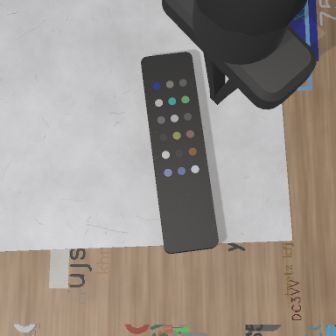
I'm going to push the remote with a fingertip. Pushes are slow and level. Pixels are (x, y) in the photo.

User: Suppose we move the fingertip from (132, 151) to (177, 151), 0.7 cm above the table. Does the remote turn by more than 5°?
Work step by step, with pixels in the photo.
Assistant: In the photo, it goes mostly right.
The center of mass is at (178, 151).
The push's line passes through the center of mass.
Pushing right, through the center of mass, slides it with almost no turn.
Answer: No.
